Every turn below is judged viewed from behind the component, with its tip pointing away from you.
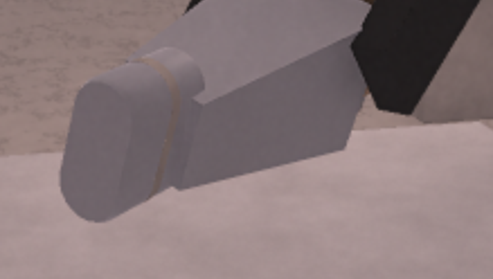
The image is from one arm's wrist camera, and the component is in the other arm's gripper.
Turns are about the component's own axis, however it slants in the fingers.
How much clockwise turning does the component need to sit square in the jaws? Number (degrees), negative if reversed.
18.7

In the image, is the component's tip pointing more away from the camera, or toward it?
Toward
